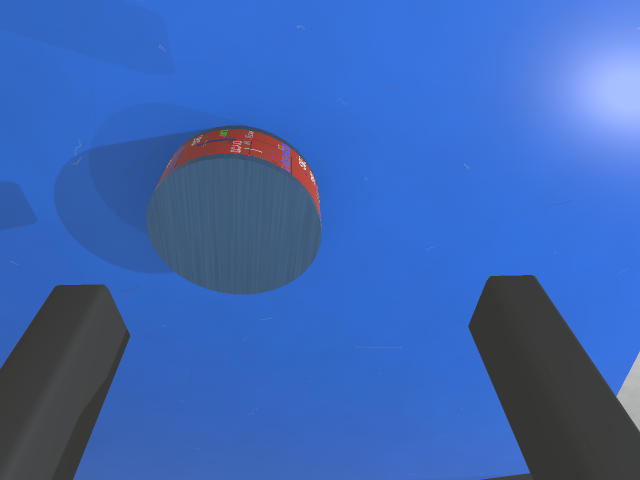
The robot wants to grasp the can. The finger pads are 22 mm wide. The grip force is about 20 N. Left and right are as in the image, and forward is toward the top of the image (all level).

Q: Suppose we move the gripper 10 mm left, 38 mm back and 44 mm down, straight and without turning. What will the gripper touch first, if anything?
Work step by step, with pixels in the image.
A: Path of the gripper's tip: (302, 304) to (280, 285)
Height above the table: 115 mm to 71 mm
Nothing is in the way.
Answer: Nothing
